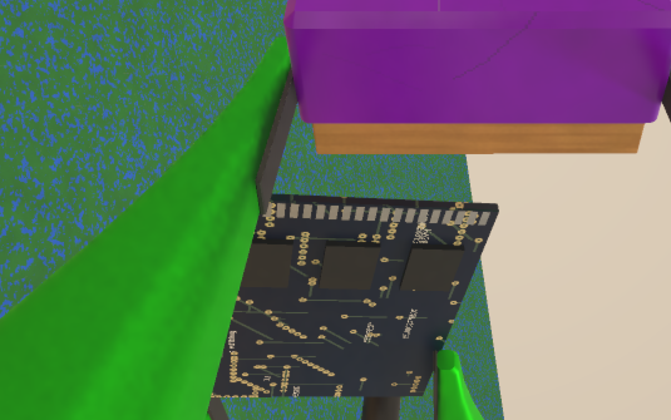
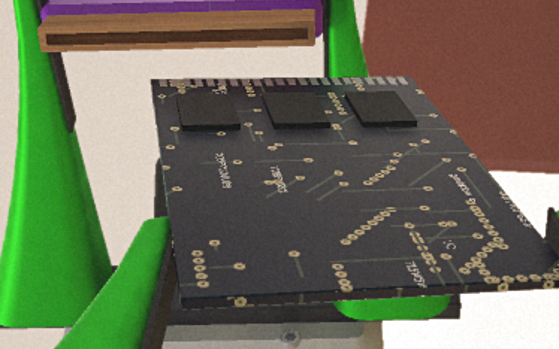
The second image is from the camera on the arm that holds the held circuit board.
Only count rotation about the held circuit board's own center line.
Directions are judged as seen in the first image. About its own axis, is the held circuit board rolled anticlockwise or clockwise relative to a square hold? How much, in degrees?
anticlockwise, 5 degrees

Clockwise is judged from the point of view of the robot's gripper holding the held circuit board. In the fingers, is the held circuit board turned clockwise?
yes

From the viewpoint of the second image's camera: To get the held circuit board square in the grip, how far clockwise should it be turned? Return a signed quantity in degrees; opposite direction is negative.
-5

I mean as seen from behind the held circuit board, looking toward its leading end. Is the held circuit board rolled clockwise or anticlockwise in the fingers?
clockwise

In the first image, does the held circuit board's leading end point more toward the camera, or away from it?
toward
